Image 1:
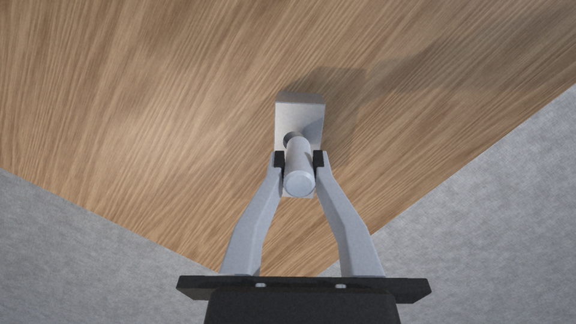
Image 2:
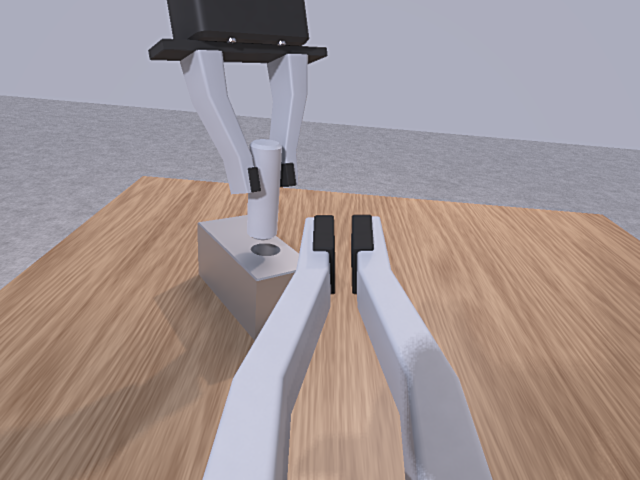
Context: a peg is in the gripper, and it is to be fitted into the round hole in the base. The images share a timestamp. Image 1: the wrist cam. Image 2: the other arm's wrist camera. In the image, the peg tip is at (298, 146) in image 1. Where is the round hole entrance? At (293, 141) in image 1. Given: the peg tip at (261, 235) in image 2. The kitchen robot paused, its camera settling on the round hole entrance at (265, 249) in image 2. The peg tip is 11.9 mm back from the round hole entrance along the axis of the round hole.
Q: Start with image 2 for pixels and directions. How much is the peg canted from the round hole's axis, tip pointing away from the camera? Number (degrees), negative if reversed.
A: 1.1
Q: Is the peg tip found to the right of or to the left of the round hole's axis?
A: Left
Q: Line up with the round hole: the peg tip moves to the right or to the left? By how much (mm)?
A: Right, 2.9 mm
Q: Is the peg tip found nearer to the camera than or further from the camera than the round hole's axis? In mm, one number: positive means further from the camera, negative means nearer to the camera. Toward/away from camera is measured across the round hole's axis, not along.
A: -2.8
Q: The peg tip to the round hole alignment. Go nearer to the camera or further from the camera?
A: Further
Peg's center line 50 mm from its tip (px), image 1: (298, 175)
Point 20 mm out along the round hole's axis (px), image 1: (293, 151)
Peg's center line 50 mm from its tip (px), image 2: (265, 162)
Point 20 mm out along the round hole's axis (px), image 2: (266, 222)
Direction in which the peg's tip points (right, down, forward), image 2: [-0.09, 0.90, 0.42]
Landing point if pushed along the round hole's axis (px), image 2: (261, 251)
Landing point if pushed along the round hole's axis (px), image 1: (298, 140)
